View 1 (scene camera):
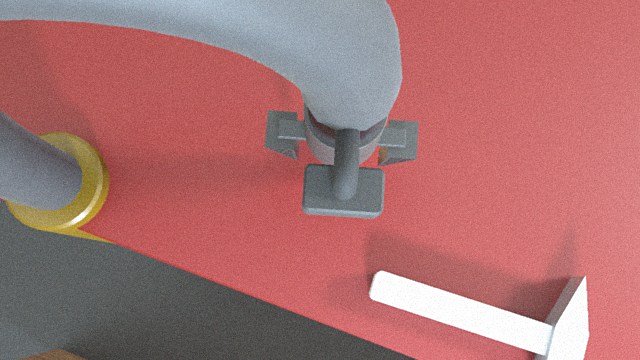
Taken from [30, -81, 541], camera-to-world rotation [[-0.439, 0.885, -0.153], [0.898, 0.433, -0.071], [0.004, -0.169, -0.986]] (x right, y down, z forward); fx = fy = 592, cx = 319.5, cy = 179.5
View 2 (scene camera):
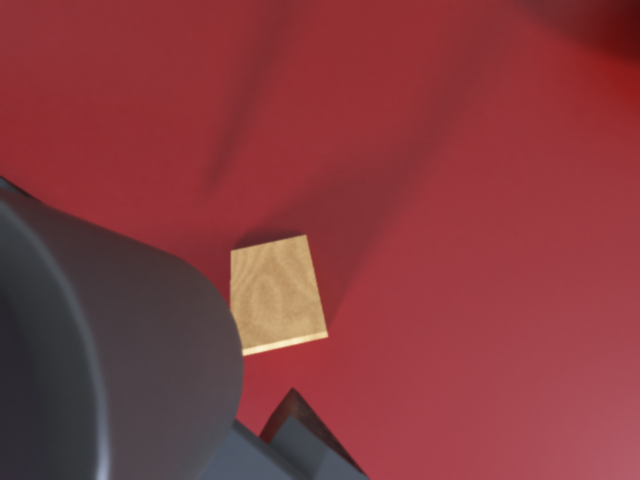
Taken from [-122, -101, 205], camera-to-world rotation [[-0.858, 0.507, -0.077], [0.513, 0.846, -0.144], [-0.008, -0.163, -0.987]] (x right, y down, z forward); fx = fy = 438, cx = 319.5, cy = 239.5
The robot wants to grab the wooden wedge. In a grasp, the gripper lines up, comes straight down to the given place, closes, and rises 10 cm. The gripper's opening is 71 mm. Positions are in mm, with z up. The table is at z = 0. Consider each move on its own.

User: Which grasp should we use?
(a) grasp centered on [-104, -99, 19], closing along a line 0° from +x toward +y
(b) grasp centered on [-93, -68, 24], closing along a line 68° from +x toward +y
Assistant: (a)
